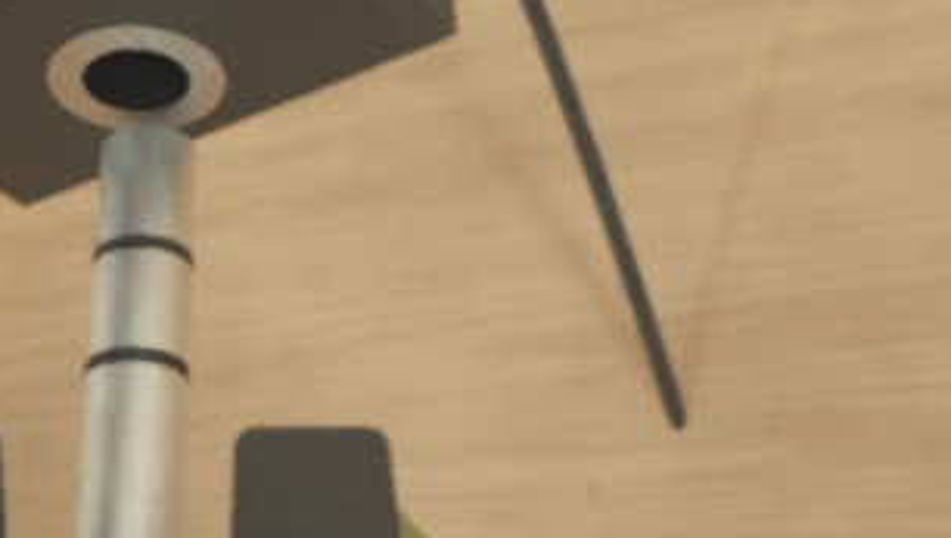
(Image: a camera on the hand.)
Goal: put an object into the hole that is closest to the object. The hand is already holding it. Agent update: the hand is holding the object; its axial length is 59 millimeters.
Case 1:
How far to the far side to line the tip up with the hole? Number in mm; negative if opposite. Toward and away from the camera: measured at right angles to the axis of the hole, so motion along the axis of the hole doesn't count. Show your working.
Tip at (150, 140), hole at (136, 80)
Gap along the axis ≈ 1.2 mm
Pushed straight in, it lands at (150, 124)
Its miss has a component of 43.2 px to the far side
Scale that way ≈ 8.69 px/mm
Offset = 43.2 / 8.69 = 5.0 mm
So: -5.0

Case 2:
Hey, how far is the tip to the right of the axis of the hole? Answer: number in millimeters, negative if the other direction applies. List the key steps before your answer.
Tip at (150, 140), hole at (136, 80)
Gap along the axis ≈ 1.2 mm
Pushed straight in, it lands at (150, 124)
Its miss has a component of 17.2 px right
Scale that way ≈ 15.17 px/mm
Offset = 17.2 / 15.17 = 1.1 mm
So: 1.1
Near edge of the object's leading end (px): (151, 121)
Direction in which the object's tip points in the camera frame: [0.02, -0.77, 0.64]
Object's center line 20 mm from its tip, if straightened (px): (133, 425)
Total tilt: 0 degrees
